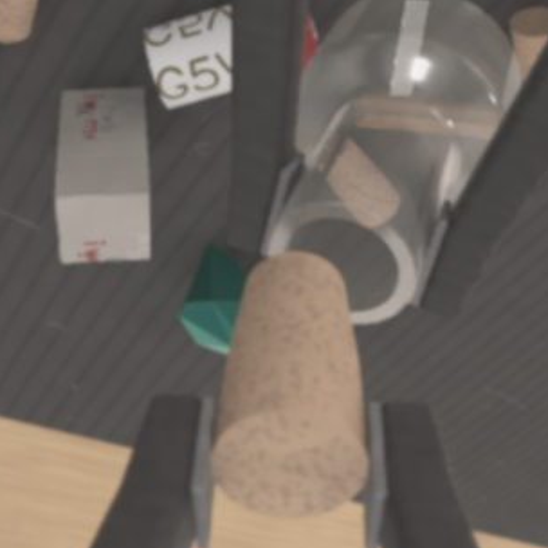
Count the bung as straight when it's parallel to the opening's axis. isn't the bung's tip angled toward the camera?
no
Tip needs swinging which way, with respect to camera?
Toward the camera.
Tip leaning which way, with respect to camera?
Away from the camera.
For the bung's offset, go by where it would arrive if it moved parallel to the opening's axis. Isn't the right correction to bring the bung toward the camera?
Yes
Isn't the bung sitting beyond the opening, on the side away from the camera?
Yes
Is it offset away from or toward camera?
Away
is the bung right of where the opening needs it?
no
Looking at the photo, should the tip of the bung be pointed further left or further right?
It should be pointed further right.
